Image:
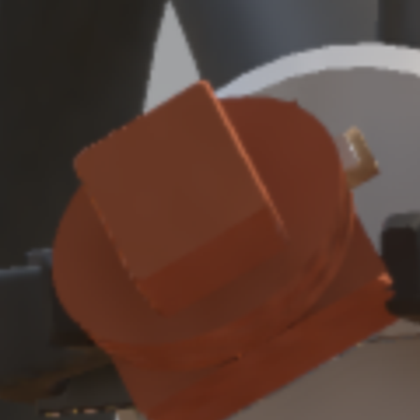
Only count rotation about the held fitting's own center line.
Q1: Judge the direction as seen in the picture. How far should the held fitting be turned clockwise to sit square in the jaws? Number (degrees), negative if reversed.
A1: 26
